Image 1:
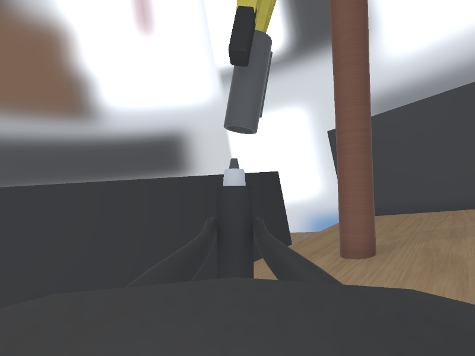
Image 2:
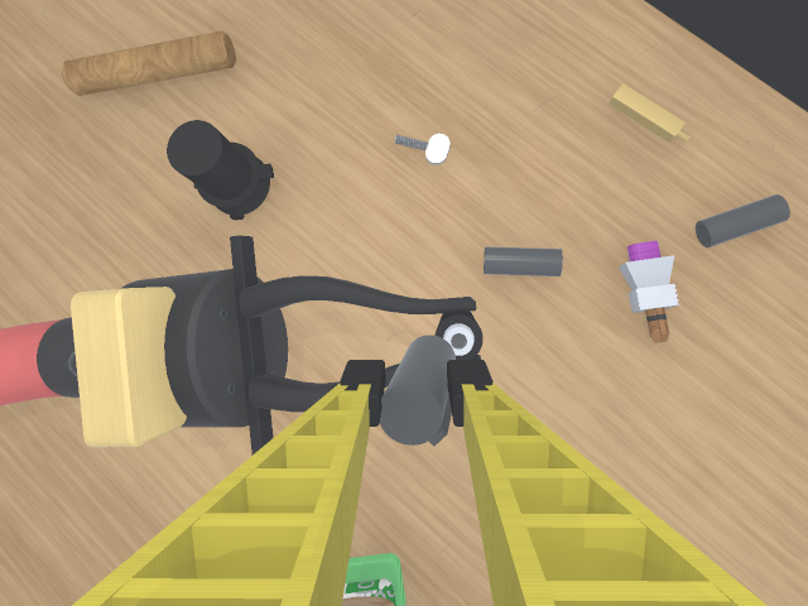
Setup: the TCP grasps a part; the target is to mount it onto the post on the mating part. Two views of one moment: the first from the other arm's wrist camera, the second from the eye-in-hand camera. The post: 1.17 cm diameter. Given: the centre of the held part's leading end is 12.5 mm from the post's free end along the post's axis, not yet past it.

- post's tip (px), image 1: (234, 158)
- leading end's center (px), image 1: (240, 129)
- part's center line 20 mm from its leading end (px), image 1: (247, 89)
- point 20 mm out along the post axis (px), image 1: (233, 121)
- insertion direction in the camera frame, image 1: [0.01, 0.99, -0.12]
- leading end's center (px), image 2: (430, 358)
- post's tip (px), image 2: (459, 343)
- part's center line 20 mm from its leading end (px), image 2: (422, 380)
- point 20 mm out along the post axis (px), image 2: (459, 349)
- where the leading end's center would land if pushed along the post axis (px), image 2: (432, 354)
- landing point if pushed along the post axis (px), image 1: (240, 155)
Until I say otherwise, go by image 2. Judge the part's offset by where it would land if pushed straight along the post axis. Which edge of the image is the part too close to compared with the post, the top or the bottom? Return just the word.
bottom
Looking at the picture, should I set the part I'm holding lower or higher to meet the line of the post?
higher
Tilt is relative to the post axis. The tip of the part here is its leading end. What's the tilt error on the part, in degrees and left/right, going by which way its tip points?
4° right
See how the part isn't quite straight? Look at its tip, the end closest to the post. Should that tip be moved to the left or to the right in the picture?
Left
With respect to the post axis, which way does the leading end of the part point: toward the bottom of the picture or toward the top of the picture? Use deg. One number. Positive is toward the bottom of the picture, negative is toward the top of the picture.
-11
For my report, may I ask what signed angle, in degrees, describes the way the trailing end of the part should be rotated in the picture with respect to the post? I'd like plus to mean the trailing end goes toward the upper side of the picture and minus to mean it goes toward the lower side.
+11°
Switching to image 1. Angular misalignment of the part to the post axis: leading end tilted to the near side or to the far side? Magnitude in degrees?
5° to the far side
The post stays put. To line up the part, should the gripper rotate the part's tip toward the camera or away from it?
Rotate the tip 5° toward the camera.
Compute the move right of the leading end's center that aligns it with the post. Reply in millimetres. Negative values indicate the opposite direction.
-3.2
